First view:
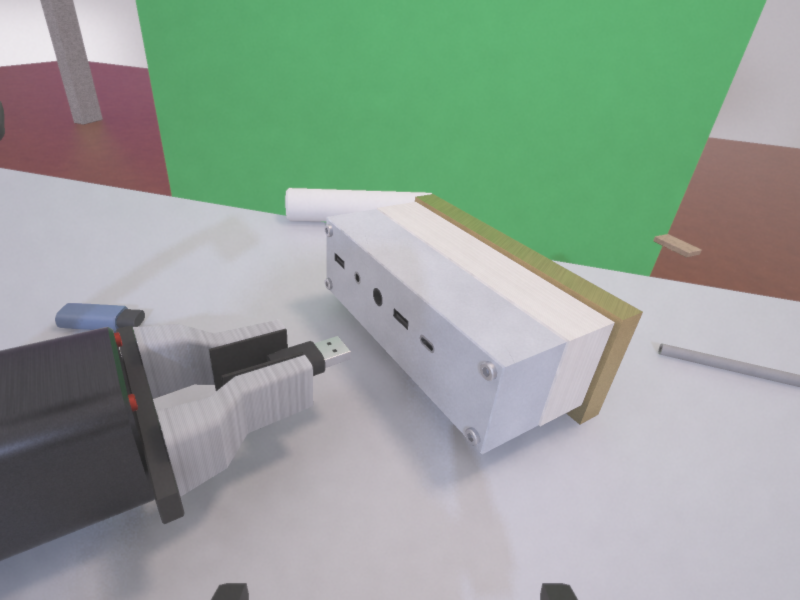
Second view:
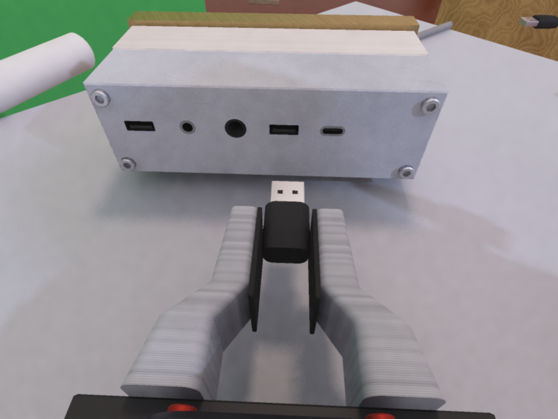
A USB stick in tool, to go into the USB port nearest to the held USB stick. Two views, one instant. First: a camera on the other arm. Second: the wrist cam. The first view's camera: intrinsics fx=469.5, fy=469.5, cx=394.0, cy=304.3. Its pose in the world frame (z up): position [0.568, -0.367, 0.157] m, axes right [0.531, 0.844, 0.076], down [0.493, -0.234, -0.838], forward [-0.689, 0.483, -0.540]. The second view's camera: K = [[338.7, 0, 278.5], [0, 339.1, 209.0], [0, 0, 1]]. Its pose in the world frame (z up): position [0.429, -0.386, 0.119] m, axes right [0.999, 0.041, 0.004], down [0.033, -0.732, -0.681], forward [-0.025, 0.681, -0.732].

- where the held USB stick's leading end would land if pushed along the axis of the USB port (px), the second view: (289, 138)
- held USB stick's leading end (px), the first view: (344, 347)
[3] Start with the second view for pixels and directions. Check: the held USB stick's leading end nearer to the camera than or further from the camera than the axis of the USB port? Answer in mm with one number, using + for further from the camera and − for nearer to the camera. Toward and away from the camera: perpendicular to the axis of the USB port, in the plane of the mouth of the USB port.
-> 4.1
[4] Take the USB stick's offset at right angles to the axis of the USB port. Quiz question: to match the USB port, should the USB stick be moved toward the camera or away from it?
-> Toward it
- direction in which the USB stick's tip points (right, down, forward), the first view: [0.84, -0.25, 0.47]
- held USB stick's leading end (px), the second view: (287, 185)
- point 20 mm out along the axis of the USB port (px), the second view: (282, 159)
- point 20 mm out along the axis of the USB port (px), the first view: (361, 330)
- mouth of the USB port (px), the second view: (283, 129)
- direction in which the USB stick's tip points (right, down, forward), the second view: [0.04, -0.75, 0.66]
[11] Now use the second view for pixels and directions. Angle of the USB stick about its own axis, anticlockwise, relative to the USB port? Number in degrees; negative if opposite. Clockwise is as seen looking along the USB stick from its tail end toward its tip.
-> 0
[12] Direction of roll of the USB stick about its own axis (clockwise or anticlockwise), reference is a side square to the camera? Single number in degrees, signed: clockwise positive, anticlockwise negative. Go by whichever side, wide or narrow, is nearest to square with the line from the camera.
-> 0
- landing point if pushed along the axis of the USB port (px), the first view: (402, 329)
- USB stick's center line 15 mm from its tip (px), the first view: (311, 358)
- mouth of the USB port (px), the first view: (400, 318)
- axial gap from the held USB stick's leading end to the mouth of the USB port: 29.6 mm
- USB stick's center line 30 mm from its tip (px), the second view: (285, 252)
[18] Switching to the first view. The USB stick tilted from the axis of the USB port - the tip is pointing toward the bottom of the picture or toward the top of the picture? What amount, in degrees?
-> up, 1°
